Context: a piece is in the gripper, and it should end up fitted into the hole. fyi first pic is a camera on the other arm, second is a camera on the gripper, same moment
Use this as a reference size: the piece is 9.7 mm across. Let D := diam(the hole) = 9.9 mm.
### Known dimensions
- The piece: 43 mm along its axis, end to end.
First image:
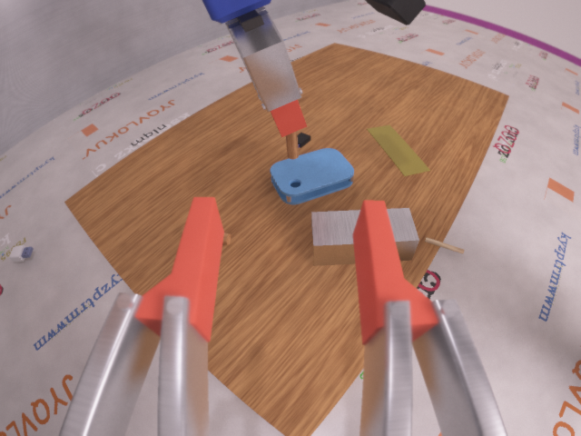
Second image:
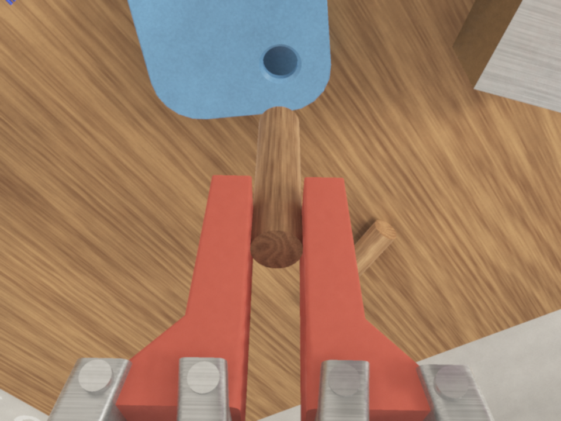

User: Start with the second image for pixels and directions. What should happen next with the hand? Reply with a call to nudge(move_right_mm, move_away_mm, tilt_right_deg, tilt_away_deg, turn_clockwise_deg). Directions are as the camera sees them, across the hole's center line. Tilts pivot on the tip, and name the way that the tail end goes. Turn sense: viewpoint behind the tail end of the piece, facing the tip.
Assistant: nudge(0.0, -0.1, 0, 0, 0)
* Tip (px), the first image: (293, 155)
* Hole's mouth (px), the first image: (295, 183)
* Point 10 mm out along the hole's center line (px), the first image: (294, 174)
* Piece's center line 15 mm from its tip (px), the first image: (291, 141)
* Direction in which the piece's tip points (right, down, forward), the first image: [0.07, 0.67, 0.74]
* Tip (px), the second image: (279, 124)
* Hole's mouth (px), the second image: (280, 64)
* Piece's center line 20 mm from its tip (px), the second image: (278, 173)
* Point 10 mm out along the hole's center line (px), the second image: (279, 81)
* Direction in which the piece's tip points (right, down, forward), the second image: [0.01, -0.65, 0.76]
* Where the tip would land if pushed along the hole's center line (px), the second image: (280, 64)
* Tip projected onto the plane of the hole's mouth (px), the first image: (295, 183)
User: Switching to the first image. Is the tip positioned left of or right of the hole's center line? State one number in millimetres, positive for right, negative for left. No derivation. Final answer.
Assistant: -0.1
